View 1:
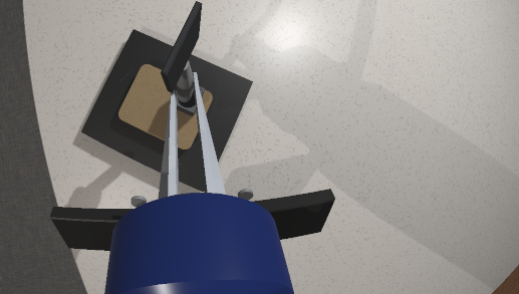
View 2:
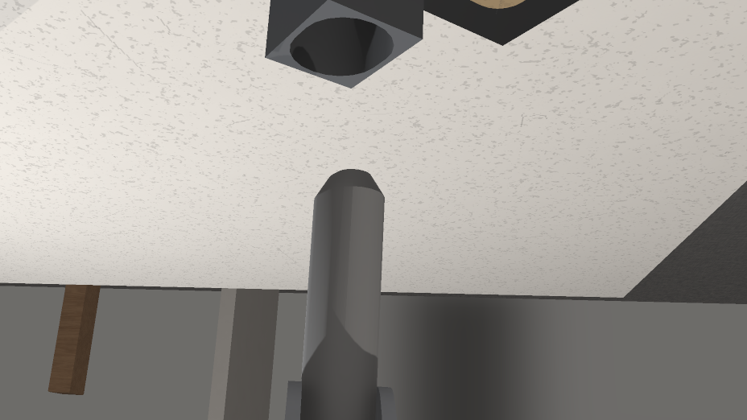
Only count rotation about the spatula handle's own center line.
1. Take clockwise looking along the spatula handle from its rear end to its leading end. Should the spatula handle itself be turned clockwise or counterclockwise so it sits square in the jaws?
counterclockwise
